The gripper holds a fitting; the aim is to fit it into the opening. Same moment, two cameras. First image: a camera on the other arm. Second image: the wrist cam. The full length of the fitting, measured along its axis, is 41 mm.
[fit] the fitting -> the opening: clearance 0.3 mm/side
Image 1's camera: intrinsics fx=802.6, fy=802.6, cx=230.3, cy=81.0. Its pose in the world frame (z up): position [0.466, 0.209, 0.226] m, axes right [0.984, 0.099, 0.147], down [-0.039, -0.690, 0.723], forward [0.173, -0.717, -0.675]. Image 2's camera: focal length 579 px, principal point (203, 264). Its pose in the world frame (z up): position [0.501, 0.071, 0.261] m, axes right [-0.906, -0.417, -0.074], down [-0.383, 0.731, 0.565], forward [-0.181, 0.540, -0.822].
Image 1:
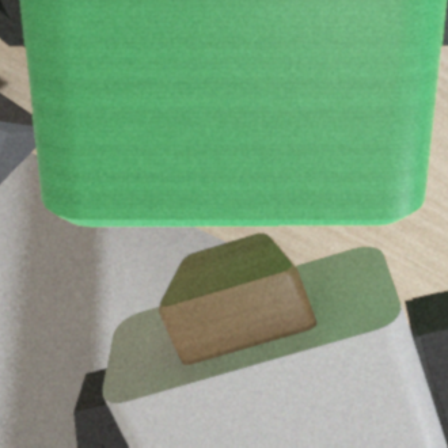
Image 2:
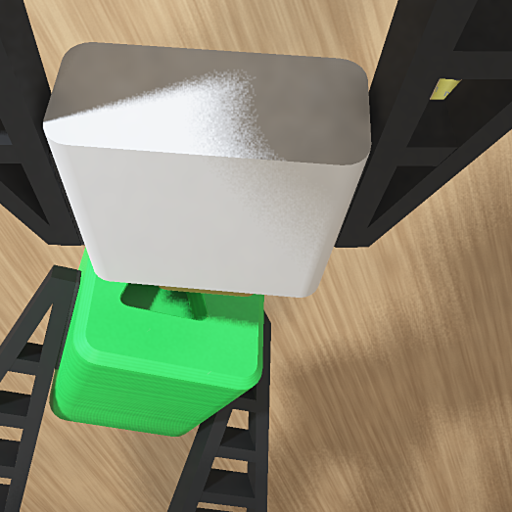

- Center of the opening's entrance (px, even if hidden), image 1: (257, 152)
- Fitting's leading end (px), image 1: (224, 265)
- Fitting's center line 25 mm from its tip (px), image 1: (288, 420)
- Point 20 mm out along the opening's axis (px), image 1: (256, 296)
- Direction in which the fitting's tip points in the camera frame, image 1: [-0.33, -0.88, -0.35]
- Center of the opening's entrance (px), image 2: (167, 288)
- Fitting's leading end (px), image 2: (207, 269)
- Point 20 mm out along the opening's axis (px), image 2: (199, 239)
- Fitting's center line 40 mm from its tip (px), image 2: (209, 106)
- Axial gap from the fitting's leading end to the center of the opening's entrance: 14 mm
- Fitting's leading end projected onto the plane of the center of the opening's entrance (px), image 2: (184, 300)
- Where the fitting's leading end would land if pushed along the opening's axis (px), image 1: (224, 159)
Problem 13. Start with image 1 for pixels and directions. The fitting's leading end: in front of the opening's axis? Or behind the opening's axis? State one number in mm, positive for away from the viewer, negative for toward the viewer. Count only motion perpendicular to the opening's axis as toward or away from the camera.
-2
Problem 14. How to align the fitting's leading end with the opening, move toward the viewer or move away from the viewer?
Away
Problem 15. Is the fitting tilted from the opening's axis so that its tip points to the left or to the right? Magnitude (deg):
Left, 18.8 degrees
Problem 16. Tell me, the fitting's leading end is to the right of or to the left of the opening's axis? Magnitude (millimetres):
Left, 4 mm
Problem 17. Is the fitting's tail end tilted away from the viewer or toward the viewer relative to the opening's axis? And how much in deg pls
Toward, 0.9 degrees
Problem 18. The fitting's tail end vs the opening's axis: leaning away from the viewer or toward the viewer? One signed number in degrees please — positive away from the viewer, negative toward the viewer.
-0.9
